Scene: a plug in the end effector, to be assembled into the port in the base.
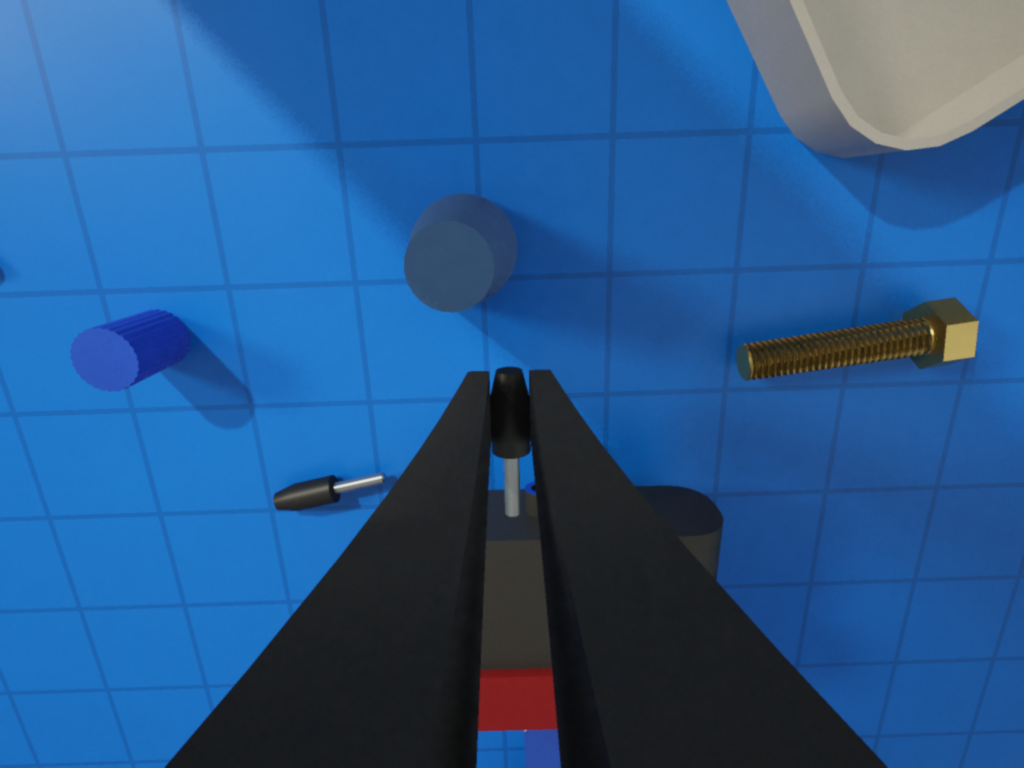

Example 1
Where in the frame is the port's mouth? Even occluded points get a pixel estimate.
[538, 488]
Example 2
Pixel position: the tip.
[512, 514]
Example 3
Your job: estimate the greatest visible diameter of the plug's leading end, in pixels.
11
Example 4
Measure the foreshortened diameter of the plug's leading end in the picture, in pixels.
6
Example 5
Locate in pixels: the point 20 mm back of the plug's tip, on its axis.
[510, 442]
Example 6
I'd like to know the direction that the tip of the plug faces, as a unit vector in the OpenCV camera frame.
[0.02, 0.95, 0.32]
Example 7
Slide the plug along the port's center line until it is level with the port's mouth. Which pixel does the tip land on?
[513, 528]
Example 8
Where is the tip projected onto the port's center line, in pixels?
[538, 475]
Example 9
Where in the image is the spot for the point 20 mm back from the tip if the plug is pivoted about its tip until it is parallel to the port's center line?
[511, 442]
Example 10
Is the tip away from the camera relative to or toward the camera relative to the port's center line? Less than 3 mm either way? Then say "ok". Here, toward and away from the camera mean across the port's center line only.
Toward
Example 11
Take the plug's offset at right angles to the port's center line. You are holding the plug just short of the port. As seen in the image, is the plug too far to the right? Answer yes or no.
No
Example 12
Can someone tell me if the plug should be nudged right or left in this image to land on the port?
It should be nudged right.
